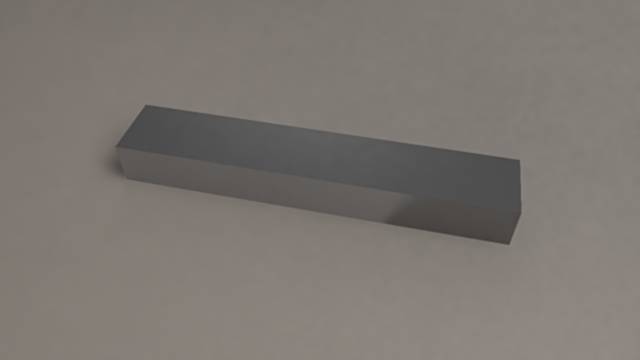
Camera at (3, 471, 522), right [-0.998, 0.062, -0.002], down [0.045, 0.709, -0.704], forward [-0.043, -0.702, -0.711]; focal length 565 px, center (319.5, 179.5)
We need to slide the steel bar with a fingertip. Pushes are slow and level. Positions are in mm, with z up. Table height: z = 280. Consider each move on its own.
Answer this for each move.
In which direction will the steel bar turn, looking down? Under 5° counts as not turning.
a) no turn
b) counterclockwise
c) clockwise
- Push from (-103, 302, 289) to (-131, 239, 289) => b
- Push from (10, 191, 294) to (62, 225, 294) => b
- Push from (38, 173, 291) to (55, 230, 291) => b
